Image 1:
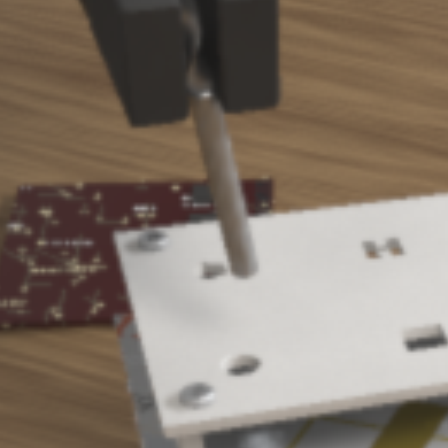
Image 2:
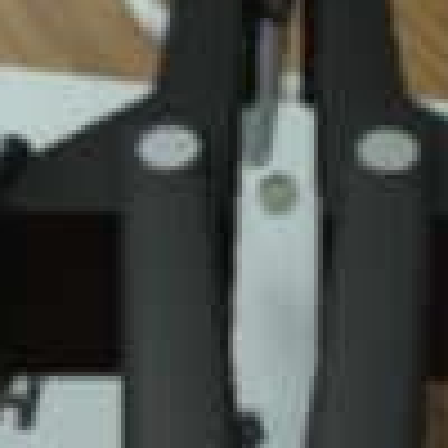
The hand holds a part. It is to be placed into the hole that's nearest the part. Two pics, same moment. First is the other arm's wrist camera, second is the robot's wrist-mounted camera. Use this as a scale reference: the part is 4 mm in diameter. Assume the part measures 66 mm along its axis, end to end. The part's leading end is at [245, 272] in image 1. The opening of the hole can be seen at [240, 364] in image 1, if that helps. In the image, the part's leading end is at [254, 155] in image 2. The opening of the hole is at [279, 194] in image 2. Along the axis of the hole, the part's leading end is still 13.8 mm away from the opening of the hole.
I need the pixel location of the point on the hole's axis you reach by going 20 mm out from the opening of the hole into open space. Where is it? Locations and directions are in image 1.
[221, 243]
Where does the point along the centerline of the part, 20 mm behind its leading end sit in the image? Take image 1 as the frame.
[216, 150]
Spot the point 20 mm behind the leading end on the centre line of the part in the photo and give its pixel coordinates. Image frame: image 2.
[268, 58]
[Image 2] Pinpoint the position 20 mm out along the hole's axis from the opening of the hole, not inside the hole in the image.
[280, 115]
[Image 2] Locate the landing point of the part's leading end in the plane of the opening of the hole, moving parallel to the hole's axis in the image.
[254, 208]
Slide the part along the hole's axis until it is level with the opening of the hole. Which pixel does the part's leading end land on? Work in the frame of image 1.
[258, 353]
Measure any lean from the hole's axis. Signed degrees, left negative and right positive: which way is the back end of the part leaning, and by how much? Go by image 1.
-4°
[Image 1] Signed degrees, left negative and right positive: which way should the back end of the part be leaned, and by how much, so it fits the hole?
+4°
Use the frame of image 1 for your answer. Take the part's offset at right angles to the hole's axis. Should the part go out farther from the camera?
No
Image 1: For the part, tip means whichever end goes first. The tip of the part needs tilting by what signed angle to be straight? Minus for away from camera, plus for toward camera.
+5°
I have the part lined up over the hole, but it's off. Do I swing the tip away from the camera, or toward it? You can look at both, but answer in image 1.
Toward the camera.
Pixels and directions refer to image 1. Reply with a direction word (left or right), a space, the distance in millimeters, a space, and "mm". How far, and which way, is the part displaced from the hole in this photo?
right 2.7 mm
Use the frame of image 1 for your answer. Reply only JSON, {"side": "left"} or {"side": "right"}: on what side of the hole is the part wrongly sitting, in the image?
{"side": "right"}
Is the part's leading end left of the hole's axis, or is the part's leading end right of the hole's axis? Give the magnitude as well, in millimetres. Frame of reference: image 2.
Left, 3.1 mm
